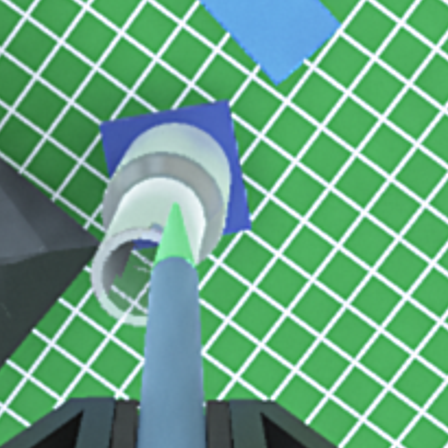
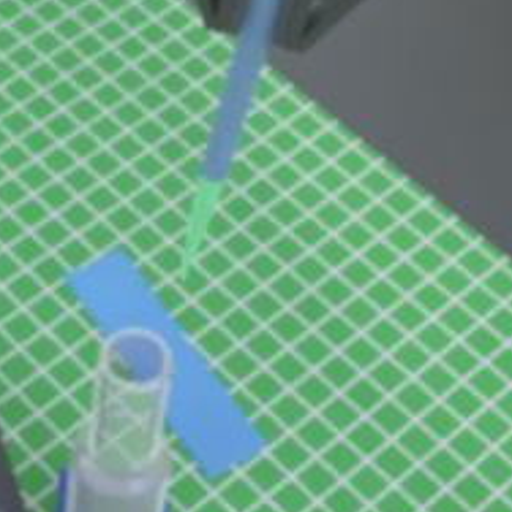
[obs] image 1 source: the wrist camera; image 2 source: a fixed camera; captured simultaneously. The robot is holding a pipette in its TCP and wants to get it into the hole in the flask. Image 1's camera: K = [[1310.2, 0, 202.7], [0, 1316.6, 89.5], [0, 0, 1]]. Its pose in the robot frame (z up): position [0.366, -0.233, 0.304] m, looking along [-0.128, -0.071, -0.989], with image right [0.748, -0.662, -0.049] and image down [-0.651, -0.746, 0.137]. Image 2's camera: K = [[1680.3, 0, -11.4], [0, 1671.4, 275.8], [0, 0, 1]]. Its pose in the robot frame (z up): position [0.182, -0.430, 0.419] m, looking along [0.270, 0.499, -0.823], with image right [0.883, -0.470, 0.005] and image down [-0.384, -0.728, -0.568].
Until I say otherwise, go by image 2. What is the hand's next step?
Tilt the pipette's back end 4° left, pivoting on its tip. Move the pipette 0.008 m left and 0.015 m closer to the camera. Then slide it straight in.

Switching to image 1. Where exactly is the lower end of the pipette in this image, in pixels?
(175, 206)

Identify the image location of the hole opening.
(141, 277)

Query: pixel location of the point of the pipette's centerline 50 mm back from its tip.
(174, 301)

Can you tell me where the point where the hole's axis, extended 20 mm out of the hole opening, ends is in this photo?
(128, 313)

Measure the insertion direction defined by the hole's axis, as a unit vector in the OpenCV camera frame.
[0.05, -0.14, 0.99]

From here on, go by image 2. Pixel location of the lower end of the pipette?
(182, 278)

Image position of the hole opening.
(135, 358)

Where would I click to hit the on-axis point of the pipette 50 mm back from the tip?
(222, 144)

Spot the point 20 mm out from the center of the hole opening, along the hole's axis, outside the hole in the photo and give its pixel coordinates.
(142, 311)

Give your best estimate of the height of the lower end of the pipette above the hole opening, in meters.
0.013 m

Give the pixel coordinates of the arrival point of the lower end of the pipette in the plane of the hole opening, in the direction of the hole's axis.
(176, 310)

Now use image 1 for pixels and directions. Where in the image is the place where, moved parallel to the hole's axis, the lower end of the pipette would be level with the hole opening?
(181, 188)
